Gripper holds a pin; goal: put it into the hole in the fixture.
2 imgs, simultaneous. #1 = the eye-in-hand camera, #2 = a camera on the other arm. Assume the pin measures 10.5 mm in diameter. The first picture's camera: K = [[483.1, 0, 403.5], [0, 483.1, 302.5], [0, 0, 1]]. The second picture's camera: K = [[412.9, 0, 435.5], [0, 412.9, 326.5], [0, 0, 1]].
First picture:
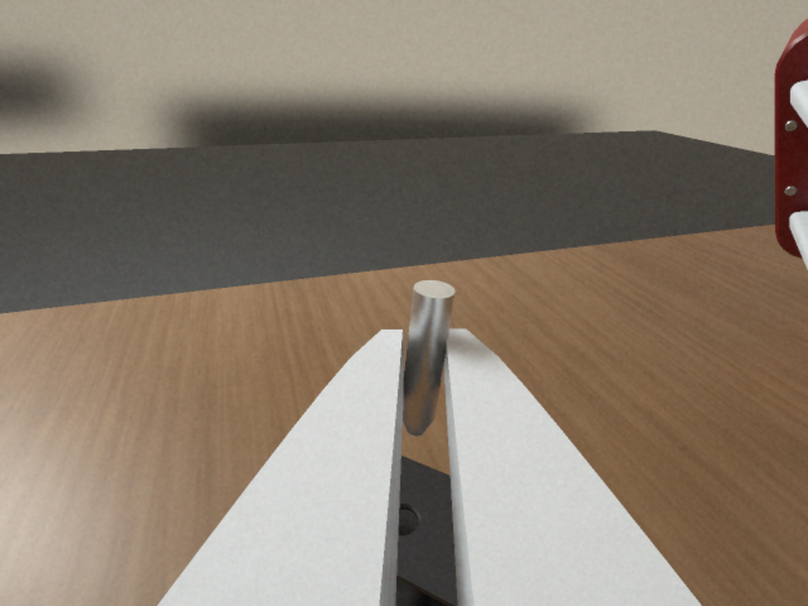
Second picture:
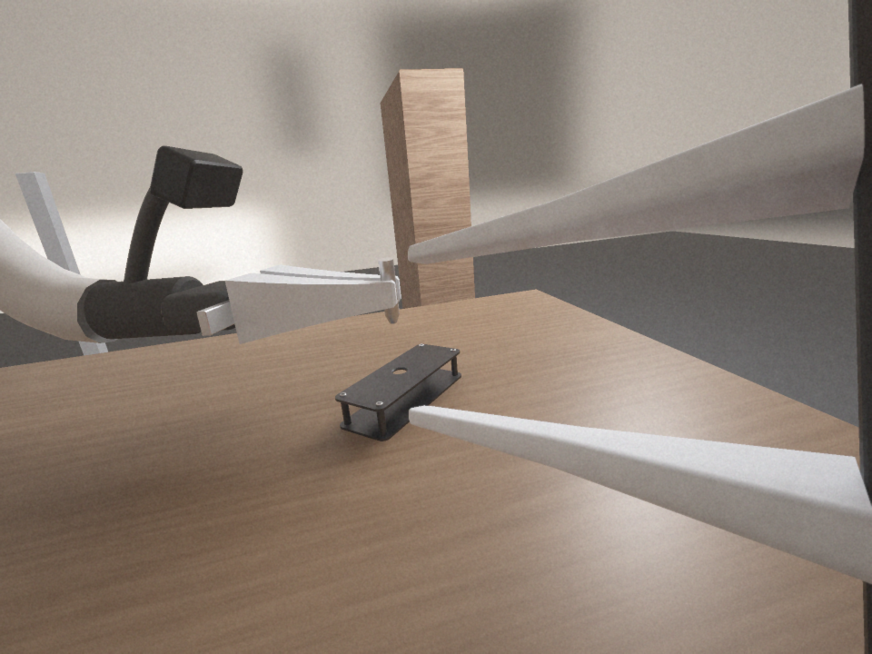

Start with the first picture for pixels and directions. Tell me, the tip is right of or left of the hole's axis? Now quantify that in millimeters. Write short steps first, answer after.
Tip at [415, 429], hole at [402, 519]
Gap along the axis ≈ 39.7 mm
Pushed straight in, it lands at [411, 518]
Its miss has a component of 9.2 px right
Scale that way ≈ 2.98 px/mm
Offset = 9.2 / 2.98 = 3.1 mm
Final answer: Right, 3.1 mm
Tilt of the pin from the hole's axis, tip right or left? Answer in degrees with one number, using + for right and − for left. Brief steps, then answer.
Tip at [415, 429]
30 mm back along its center line: [427, 344]
If it were straight, that would be at [419, 344]
The difference has a component of 8.0 px right
At about 3.73 px/mm, that's 8.0 / 3.73 = 2.1 mm
Its upper end leans asin(2.1 / 30) = 4° that way, so its tip points left
Final answer: -4
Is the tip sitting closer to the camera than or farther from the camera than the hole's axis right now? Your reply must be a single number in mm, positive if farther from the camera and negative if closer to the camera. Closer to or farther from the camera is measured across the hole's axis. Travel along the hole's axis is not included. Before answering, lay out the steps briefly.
The first picture: tip at [415, 429], hole at [402, 519]
The second picture: tip at [393, 322], hole at [399, 370]
Let g be the gap along the axis, d the offset away from the first picture's camera, and s the offset to the right in the first picture
s ≈ 3.1 mm
In the first picture it looks 24.4 mm out along the axis: 0.61 g + 0.79 d - 0.01 s = 24.4
In the second picture it looks 35.1 mm out along the axis: 0.91 g - 0.09 d - 0.39 s = 35.1
Solving: g = 39.9 mm, d = 0.1 mm
Final answer: 0.1
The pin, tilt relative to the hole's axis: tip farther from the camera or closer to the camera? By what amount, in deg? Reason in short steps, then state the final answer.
Tip at [415, 429]
30 mm back along its center line: [427, 344]
If it were straight, that would be at [419, 344]
The difference has a component of 1.1 px farther from the camera
At about 2.04 px/mm, that's 1.1 / 2.04 = 0.5 mm
Its upper end leans asin(0.5 / 30) = 1° that way, so its tip points closer to the camera
Final answer: Closer, 1°
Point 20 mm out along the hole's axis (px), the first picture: [403, 476]
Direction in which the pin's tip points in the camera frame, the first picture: [-0.09, 0.88, 0.46]
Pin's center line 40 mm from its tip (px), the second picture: [386, 268]
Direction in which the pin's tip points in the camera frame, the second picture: [0.07, 0.92, 0.38]
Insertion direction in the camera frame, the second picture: [0.08, 0.95, 0.32]
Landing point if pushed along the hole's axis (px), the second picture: [399, 372]
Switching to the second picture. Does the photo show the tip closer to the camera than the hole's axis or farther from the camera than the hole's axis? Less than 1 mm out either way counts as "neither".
Closer
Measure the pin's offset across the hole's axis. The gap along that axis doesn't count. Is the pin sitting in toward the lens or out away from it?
in
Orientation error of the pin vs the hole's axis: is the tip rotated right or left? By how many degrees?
0°
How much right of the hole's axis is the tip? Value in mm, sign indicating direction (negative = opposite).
-0.5
